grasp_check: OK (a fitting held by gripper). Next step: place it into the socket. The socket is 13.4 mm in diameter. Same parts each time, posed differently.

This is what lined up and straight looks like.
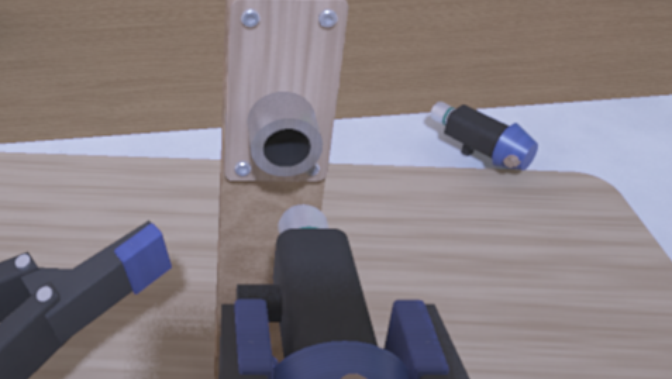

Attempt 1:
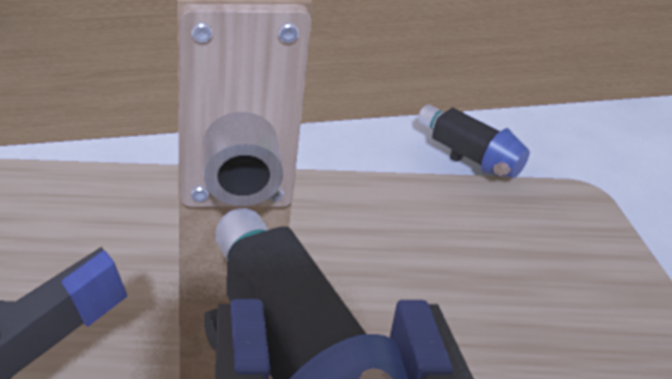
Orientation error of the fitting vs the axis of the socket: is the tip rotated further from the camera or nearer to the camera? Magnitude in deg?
nearer, 2.8 degrees
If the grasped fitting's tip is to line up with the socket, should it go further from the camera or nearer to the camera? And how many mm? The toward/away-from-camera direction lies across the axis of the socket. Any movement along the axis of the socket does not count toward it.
nearer, 3.6 mm
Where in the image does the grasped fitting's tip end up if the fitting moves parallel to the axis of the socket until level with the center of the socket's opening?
x=232, y=187

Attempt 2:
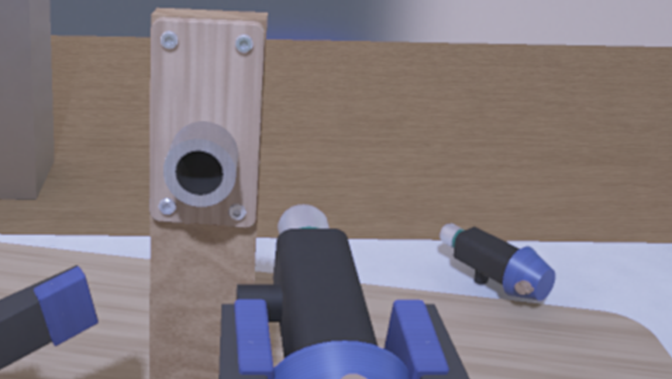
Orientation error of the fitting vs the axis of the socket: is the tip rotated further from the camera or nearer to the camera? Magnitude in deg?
nearer, 14.0 degrees
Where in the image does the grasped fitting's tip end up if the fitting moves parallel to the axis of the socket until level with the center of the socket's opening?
x=299, y=183
